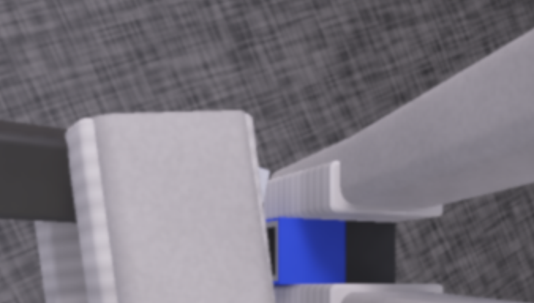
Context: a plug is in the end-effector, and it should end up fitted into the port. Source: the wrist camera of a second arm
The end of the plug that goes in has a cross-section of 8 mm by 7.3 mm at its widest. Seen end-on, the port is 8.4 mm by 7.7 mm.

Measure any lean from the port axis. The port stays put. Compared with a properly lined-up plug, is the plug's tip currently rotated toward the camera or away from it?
The tip is rotated 14° away from the camera.
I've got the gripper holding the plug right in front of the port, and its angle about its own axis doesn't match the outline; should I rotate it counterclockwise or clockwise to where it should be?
Rotate it 18° counterclockwise.
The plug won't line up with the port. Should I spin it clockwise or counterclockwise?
Spin it 18° counterclockwise.
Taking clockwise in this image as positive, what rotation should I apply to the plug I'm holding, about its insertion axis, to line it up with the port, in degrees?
-18°
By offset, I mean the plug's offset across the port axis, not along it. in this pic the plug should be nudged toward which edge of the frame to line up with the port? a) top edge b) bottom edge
b
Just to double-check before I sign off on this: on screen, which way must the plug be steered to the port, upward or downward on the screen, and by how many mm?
Downward, 9.6 mm
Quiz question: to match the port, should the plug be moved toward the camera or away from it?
Away from it
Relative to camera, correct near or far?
Far
